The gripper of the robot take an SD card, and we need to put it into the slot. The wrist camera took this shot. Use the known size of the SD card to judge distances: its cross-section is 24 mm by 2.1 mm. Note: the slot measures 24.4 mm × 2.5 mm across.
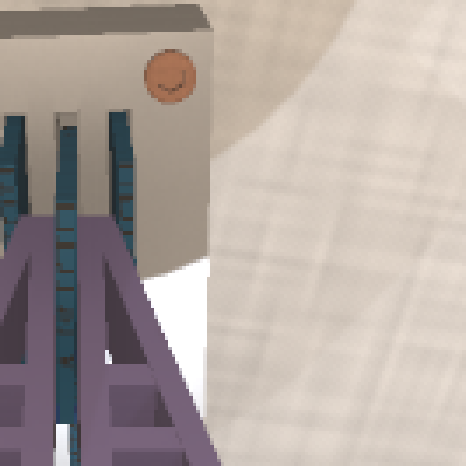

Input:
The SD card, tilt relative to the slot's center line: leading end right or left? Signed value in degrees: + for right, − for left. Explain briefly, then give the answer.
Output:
Leading end at (69, 219)
30 mm back along its center line: (65, 310)
If it were straight, that would be at (69, 330)
The difference has a component of 3.2 px left
At about 9.88 px/mm, that's 3.2 / 9.88 = 0.3 mm
Its tail end leans asin(0.3 / 30) = 1° that way, so its leading end points right
=> 1

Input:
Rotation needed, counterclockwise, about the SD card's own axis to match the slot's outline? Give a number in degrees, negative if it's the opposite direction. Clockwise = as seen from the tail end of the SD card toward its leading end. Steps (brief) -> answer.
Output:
Across its leading end, its midline runs from (60, 219) to (77, 220)
Matched to the slot, that would run from (60, 220) to (77, 219)
So it's rolled about 2° clockwise
=> 2

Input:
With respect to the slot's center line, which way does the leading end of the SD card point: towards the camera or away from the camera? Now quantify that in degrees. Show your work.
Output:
Leading end at (69, 219)
30 mm back along its center line: (65, 310)
If it were straight, that would be at (69, 330)
The difference has a component of 19.6 px towards the camera
At about 8.77 px/mm, that's 19.6 / 8.77 = 2.2 mm
Its tail end leans asin(2.2 / 30) = 4° that way, so its leading end points away from the camera
=> 4° away

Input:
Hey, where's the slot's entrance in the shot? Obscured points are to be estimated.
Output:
(69, 201)

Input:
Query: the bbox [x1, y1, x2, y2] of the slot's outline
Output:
[56, 113, 81, 283]

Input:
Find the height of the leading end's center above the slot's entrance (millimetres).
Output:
9.5

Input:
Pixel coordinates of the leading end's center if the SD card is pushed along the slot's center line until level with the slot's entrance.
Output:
(68, 193)
